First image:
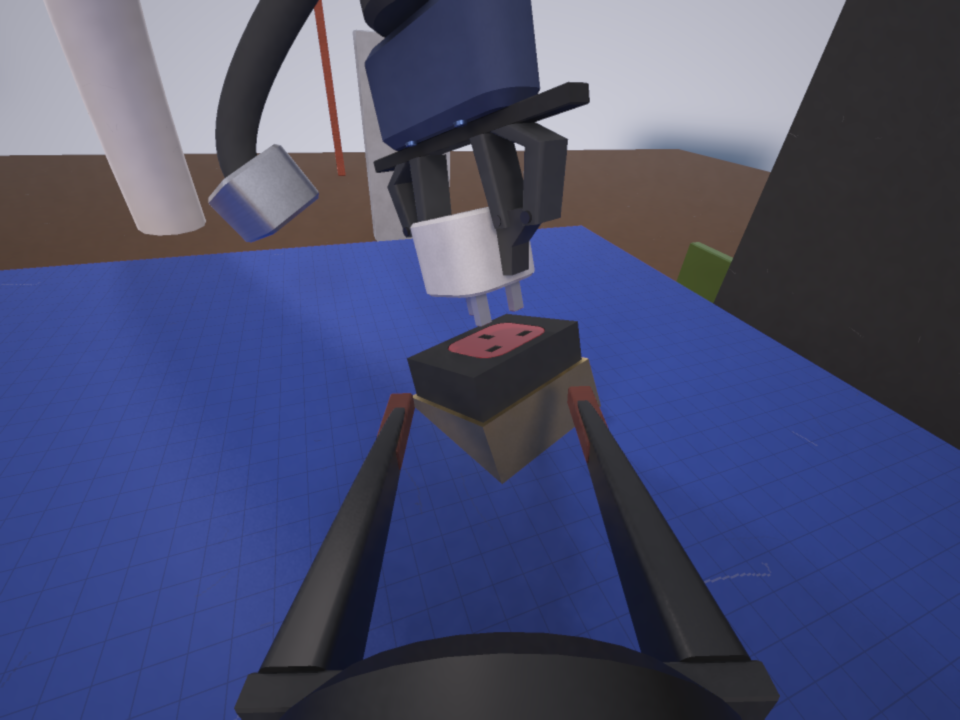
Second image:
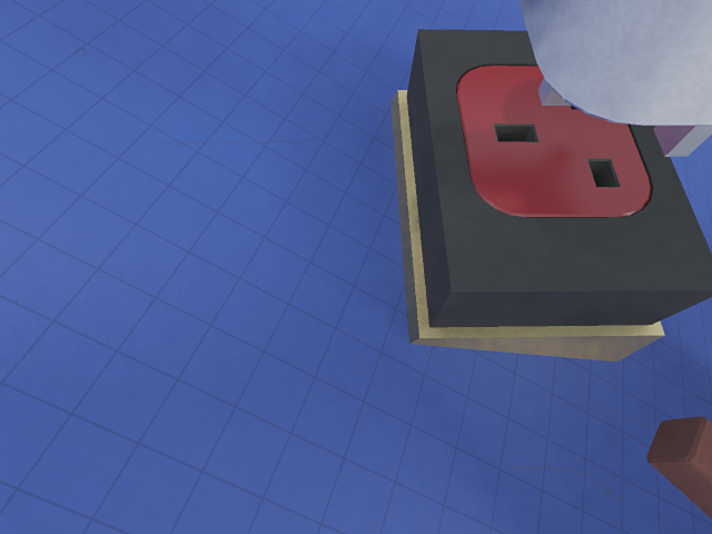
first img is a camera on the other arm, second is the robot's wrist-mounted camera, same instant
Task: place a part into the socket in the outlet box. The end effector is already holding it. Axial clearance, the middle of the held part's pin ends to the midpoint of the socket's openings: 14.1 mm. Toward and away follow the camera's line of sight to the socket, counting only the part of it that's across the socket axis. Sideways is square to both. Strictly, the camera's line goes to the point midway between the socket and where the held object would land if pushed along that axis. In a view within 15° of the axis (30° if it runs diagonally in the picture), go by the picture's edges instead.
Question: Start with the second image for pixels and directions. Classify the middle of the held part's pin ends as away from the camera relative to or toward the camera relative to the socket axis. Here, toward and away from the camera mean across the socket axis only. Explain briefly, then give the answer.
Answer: The second image: tip at (599, 99), socket at (548, 133)
The first image: tip at (487, 315), socket at (496, 338)
Let g be the gap along the axis, d the offset away from the second image's camera, and s the offset to the right in the second image
s ≈ 4.7 mm
In the second image it looks 8.8 mm out along the axis: 0.75 g + 0.66 d - 0.02 s = 8.8
In the first image it looks -2.2 mm across the axis (right is positive): 1.0 d + 0.08 s = -2.2
Solving: g = 14.1 mm, d = -2.6 mm
Answer: Toward

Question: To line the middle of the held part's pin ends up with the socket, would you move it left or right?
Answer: Left

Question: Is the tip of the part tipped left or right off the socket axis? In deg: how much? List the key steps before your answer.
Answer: Tip at (599, 99)
10 mm back along its center line: (630, 52)
If it were straight, that would be at (632, 52)
The difference has a component of 0.9 px left
At about 6.24 px/mm, that's 0.9 / 6.24 = 0.1 mm
Its tail end leans asin(0.1 / 10) = 1° that way, so its tip points right
Answer: Right, 1°

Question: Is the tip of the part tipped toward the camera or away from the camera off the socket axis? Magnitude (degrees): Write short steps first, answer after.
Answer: Tip at (599, 99)
10 mm back along its center line: (630, 52)
If it were straight, that would be at (632, 52)
The difference has a component of 0.6 px toward the camera
At about 3.81 px/mm, that's 0.6 / 3.81 = 0.2 mm
Its tail end leans asin(0.2 / 10) = 1° that way, so its tip points away from the camera
Answer: Away, 1°

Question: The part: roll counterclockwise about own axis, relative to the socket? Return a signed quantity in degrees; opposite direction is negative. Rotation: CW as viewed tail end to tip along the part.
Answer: 0
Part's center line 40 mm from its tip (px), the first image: (470, 231)
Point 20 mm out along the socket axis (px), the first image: (489, 300)
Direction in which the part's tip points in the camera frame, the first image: [0.20, 0.92, 0.35]
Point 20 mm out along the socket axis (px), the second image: (597, 54)
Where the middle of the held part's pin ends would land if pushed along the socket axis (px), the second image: (563, 150)
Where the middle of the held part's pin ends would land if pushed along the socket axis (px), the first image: (492, 342)

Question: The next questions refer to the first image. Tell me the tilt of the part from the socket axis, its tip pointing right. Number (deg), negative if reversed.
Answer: 1
